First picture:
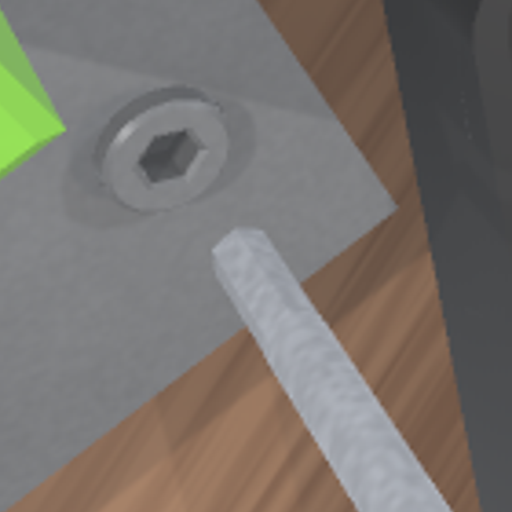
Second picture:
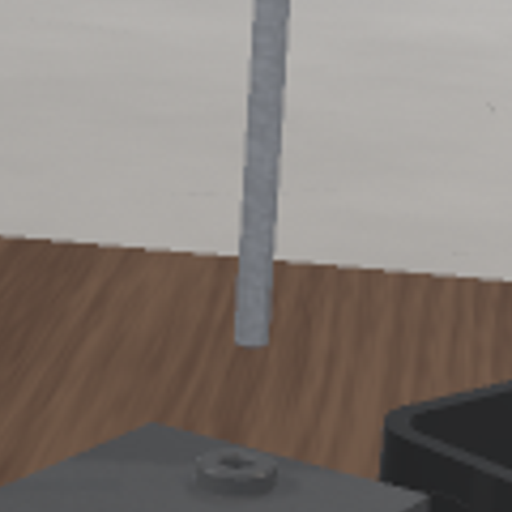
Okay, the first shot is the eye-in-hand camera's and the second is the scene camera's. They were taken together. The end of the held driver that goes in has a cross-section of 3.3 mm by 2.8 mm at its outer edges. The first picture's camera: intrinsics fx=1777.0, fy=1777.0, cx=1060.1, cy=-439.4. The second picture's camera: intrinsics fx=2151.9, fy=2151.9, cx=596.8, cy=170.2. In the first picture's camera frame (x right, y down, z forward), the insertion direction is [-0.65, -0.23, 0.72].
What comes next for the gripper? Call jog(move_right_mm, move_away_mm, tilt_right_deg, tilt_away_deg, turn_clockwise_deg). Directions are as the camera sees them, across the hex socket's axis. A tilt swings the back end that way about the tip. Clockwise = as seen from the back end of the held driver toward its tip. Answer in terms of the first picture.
jog(-0.5, -0.2, 0, 1, -21)
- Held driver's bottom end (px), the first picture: (237, 250)
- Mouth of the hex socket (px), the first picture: (170, 159)
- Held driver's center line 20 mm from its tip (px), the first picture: (361, 444)
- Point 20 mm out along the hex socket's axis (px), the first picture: (277, 331)
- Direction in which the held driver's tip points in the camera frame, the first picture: [-0.65, -0.21, 0.73]
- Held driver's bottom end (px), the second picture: (251, 344)
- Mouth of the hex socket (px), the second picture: (237, 460)
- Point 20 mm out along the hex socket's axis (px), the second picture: (253, 258)
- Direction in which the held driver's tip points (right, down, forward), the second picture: [-0.09, 0.98, 0.19]
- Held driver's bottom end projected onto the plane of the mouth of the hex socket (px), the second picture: (241, 459)
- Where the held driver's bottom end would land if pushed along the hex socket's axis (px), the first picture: (179, 157)
